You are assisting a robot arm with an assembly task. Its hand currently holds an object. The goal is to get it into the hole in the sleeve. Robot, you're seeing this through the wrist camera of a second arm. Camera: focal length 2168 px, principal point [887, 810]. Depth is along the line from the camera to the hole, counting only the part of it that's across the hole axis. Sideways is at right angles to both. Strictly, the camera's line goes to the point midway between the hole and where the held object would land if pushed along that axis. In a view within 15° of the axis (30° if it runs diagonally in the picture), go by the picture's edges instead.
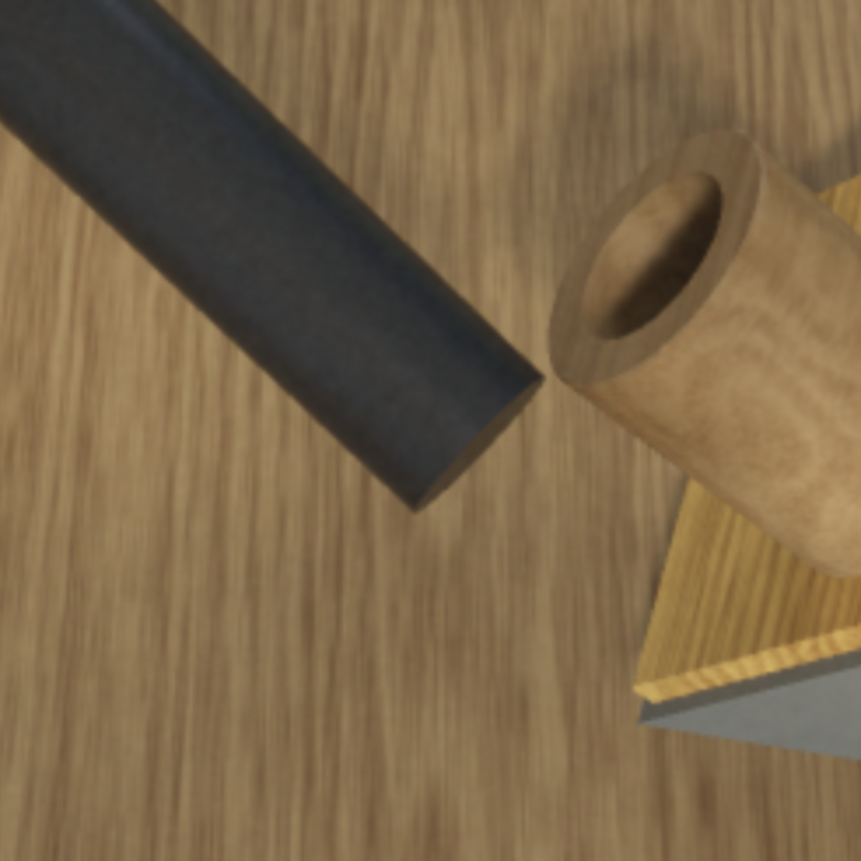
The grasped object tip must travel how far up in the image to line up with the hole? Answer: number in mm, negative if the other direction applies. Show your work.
Tip at [479, 445], hole at [650, 255]
Gap along the axis ≈ 6.5 mm
Pushed straight in, it lands at [526, 477]
Its miss has a component of 252.0 px down in the image
Scale that way ≈ 9.38 px/mm
Offset = 252.0 / 9.38 = 26.9 mm
Final answer: +26.9
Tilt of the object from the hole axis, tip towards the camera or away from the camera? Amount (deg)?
towards, 31°
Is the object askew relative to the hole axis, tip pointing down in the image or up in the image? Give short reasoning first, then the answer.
Tip at [479, 445]
50 mm back along its center line: [110, 92]
If it were straight, that would be at [54, 149]
The difference has a component of 66.0 px up in the image
At about 10.51 px/mm, that's 66.0 / 10.51 = 6.3 mm
Its rear end leans asin(6.3 / 50) = 7° that way, so its tip points down in the image
Final answer: down
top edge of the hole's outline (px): [709, 174]
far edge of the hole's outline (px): [613, 232]
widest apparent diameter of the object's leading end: 189 px
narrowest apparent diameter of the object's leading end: 17 px
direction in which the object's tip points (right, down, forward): [0.71, 0.68, 0.16]
